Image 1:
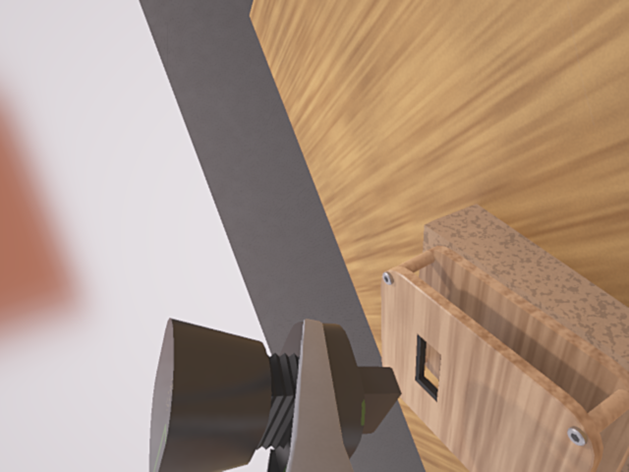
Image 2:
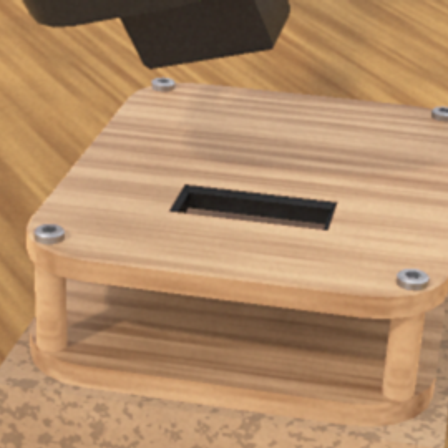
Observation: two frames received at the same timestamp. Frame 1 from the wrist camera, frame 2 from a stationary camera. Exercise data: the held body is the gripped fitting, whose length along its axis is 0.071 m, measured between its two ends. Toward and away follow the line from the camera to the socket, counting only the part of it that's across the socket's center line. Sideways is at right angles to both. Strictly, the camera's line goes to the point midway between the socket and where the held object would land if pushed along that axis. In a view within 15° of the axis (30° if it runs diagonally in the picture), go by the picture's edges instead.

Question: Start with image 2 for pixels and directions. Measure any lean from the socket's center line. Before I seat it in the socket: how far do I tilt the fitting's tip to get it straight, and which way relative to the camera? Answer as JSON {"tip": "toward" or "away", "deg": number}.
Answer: {"tip": "toward", "deg": 14}
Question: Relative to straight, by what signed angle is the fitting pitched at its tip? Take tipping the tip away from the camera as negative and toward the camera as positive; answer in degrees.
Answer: -14°
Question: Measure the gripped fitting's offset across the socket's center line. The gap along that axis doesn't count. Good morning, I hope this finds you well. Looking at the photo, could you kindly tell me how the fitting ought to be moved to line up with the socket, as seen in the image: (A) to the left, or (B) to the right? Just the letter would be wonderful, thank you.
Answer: B
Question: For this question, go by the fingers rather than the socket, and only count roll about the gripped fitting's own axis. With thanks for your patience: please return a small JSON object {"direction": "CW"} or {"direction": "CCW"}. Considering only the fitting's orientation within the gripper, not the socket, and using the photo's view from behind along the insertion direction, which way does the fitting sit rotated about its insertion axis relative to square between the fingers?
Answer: {"direction": "CW"}
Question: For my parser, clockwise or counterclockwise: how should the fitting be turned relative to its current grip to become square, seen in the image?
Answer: counterclockwise
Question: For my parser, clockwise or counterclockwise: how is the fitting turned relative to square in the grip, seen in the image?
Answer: clockwise
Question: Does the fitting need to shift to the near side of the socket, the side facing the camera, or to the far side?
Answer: near
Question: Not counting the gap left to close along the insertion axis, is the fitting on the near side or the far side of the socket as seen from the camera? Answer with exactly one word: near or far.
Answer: far
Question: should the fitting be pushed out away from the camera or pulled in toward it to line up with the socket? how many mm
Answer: pulled in toward the camera, 8 mm
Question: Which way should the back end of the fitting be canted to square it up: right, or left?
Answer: It should be canted right.
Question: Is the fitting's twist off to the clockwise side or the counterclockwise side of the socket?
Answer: clockwise
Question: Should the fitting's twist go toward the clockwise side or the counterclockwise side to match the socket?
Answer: counterclockwise
